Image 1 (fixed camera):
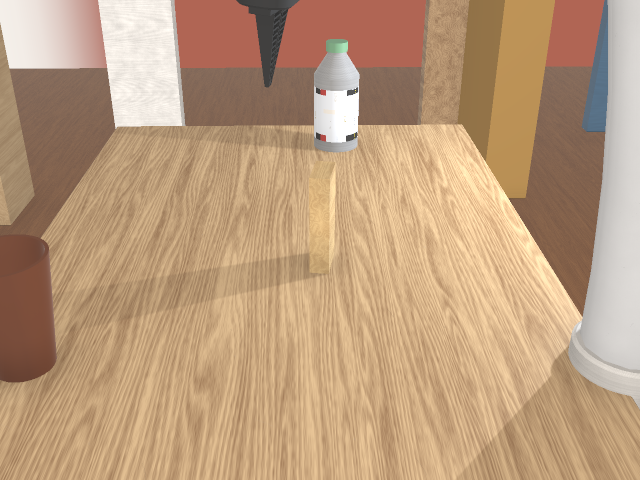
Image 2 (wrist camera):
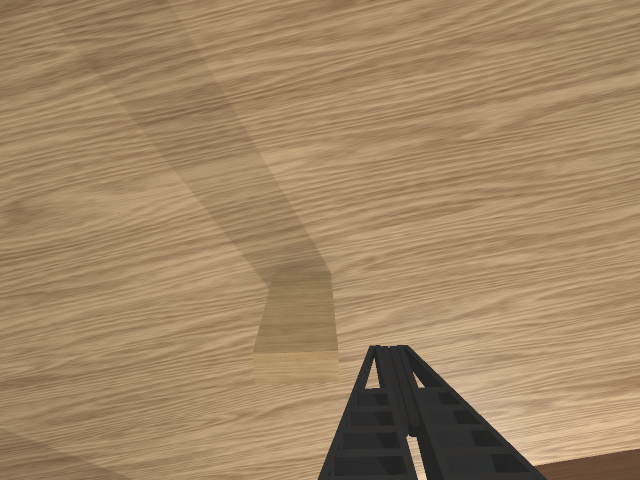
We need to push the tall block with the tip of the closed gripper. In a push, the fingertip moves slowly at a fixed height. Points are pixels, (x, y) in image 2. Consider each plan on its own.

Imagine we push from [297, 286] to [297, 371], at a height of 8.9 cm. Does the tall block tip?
Yes.

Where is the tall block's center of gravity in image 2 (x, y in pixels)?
[300, 317]

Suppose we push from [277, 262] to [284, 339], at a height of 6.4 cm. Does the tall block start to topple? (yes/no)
yes
